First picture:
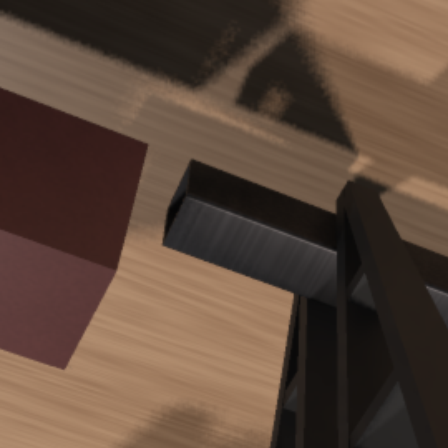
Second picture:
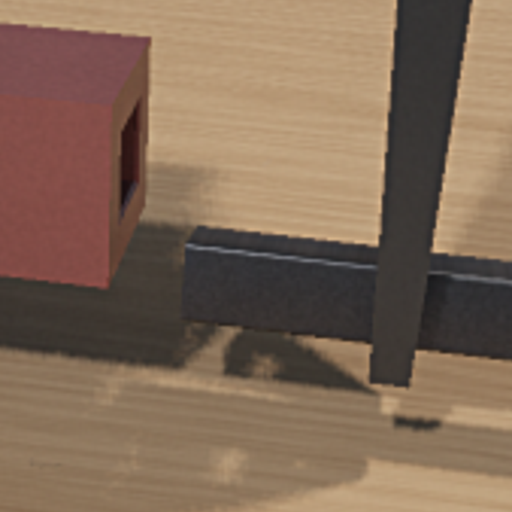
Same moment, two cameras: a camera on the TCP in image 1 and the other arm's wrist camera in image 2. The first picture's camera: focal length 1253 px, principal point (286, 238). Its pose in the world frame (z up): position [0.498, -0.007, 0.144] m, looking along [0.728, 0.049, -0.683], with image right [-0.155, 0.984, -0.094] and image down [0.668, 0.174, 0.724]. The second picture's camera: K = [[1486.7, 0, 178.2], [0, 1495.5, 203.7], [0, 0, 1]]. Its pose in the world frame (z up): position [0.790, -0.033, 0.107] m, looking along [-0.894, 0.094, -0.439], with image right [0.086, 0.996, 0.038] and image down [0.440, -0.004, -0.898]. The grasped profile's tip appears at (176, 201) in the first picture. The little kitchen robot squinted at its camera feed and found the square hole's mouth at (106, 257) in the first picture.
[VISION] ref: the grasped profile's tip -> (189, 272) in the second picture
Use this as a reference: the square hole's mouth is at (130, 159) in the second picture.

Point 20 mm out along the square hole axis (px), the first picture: (242, 305)
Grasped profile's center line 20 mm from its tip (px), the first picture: (302, 248)
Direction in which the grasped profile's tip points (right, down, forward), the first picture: [-0.91, -0.34, -0.23]
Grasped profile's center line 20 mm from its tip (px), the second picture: (349, 291)
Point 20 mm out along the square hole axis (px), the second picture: (294, 176)
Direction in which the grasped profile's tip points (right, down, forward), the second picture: [-0.98, -0.11, 0.14]
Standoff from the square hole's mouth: 7.8 mm
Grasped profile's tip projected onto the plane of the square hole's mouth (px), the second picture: (127, 264)
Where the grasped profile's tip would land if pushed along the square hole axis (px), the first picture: (125, 182)

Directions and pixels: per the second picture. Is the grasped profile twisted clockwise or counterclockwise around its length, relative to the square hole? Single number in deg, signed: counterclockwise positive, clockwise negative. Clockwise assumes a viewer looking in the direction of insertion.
-13

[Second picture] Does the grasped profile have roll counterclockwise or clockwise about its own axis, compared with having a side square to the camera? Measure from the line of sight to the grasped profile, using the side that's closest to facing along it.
Counterclockwise

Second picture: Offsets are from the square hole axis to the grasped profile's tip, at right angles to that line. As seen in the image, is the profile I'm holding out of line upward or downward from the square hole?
downward

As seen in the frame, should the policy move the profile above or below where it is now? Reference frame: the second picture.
Above

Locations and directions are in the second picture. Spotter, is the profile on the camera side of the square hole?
No

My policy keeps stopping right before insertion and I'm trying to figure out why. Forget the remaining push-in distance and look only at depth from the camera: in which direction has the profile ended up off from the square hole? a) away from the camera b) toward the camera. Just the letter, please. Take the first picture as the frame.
a

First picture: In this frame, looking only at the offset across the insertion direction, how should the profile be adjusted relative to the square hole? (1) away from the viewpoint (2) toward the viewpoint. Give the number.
2

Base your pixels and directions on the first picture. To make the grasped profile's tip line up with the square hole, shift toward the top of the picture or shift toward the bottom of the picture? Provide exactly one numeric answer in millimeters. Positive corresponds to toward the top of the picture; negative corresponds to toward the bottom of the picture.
-10.6

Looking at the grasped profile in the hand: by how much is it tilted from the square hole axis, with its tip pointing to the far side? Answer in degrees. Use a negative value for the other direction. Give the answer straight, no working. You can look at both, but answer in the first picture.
0
